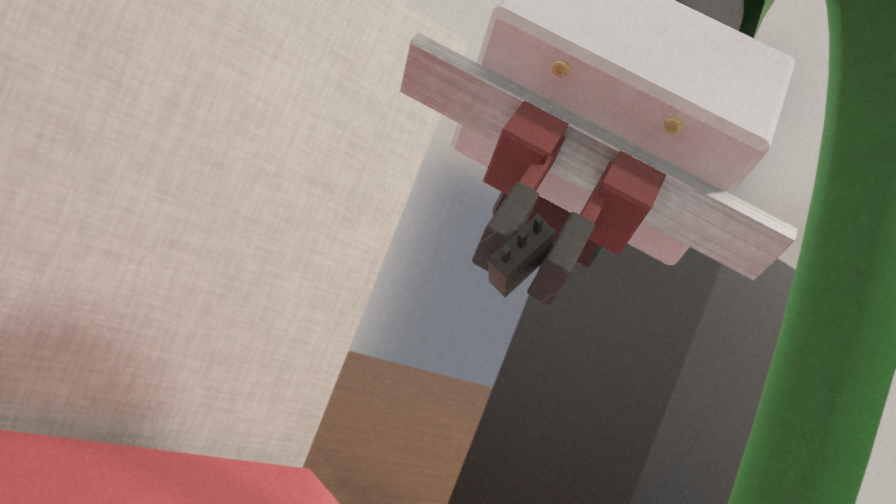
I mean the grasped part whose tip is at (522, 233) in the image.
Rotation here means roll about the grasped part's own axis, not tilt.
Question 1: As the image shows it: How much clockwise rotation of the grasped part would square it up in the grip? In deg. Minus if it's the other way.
-17
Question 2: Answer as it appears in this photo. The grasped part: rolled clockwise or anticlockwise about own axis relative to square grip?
Clockwise
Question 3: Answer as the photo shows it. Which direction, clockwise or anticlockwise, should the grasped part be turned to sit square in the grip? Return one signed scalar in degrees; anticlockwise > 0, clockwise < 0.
17
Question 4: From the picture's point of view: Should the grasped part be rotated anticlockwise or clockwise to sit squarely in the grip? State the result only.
Anticlockwise
